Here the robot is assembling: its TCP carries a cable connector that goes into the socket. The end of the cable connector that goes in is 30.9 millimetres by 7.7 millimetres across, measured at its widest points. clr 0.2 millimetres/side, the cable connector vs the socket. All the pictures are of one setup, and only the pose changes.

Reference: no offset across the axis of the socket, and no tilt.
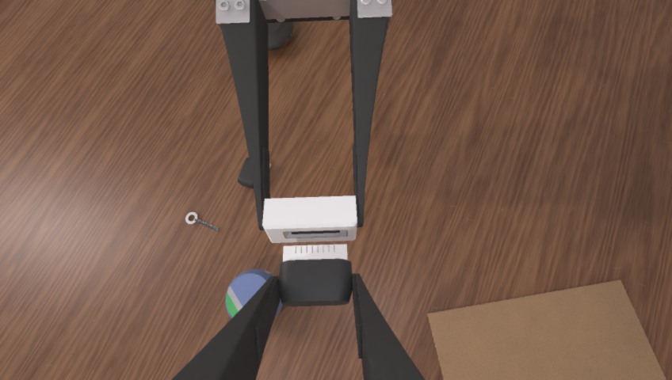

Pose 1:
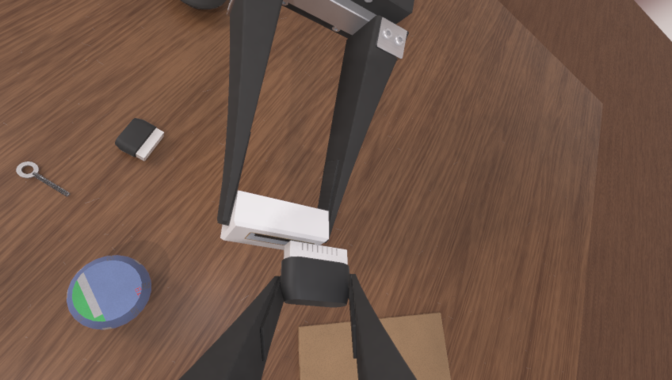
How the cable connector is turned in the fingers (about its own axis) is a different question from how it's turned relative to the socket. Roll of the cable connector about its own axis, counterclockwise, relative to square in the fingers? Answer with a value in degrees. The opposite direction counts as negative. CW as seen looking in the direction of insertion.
-31
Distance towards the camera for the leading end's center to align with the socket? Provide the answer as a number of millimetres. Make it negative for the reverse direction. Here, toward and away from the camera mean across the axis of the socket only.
7.7
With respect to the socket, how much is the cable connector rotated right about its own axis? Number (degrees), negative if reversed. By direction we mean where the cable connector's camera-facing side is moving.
-1

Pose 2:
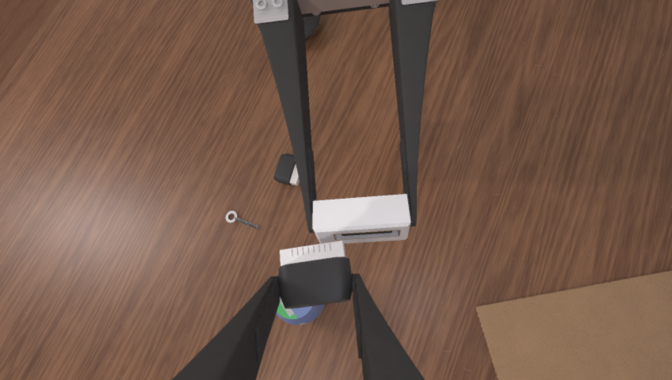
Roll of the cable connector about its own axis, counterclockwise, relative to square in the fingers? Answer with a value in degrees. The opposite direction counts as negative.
7
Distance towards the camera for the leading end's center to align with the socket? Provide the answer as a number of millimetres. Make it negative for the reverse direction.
2.0
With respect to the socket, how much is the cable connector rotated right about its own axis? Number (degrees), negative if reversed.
-2

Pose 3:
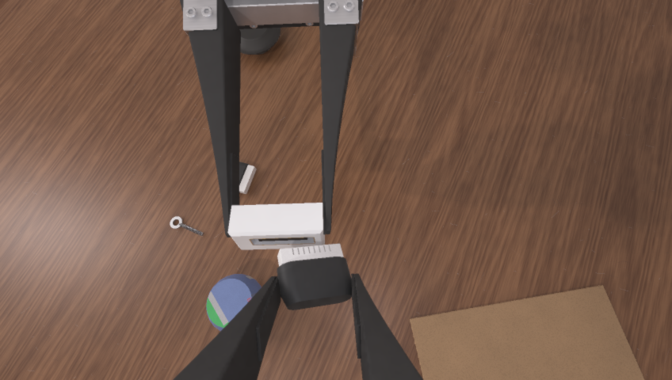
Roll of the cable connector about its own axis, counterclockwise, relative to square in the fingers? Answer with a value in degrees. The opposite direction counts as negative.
-18
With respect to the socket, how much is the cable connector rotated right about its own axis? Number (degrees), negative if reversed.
18

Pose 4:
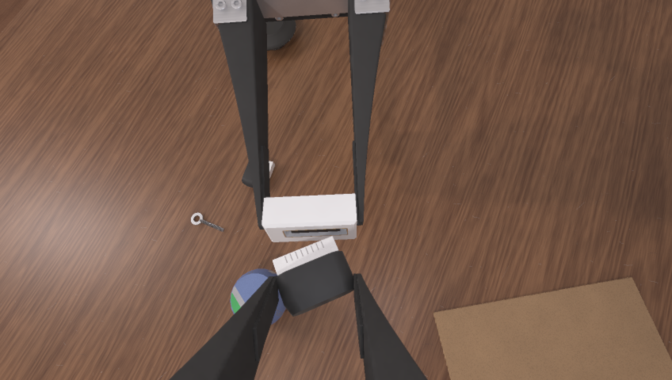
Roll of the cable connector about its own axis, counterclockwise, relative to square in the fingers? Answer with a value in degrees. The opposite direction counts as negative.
-1
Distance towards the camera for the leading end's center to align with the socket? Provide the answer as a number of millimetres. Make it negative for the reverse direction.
0.5
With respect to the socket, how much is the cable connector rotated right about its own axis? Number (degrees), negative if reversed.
2

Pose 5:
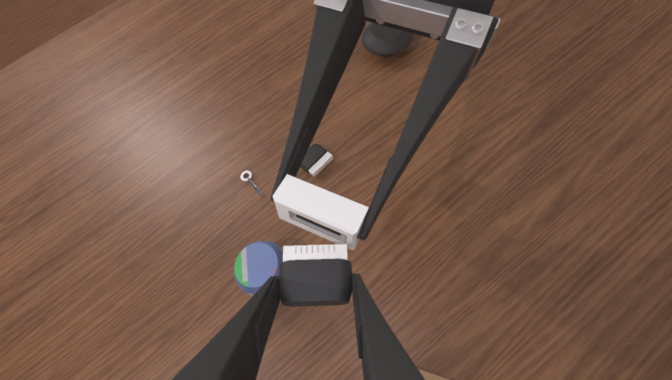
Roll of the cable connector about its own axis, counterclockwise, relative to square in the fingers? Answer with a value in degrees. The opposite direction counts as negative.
0
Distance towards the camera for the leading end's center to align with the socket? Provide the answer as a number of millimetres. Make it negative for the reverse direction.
1.9
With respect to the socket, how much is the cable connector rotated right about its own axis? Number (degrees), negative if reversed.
-1

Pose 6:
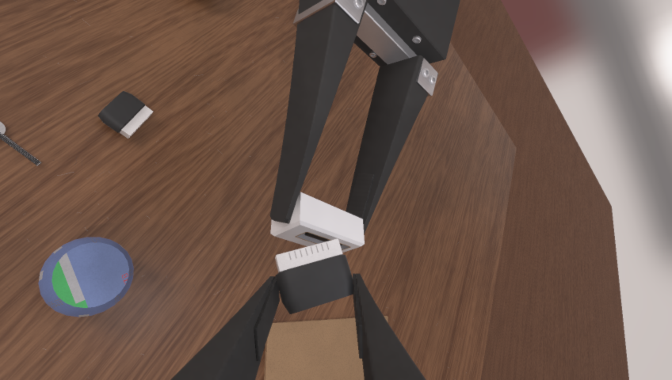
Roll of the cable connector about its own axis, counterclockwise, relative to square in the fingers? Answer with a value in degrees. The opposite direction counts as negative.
-14
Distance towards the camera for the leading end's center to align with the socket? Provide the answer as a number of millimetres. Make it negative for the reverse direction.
-9.1
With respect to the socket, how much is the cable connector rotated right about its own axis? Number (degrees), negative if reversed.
-35

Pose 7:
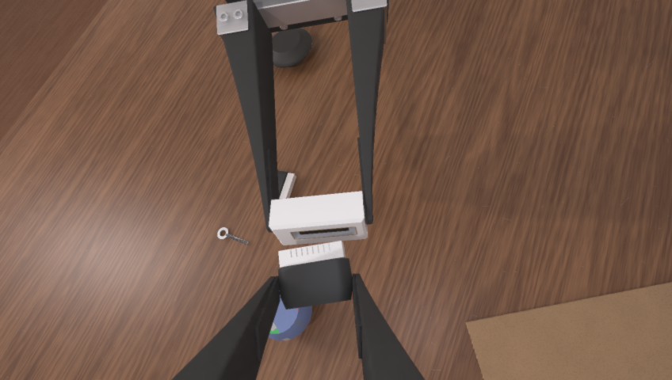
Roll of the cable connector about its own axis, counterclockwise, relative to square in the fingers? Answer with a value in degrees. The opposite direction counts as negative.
7
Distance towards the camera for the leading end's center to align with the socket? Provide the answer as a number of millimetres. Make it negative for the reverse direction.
1.4
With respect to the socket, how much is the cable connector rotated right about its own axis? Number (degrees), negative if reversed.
0
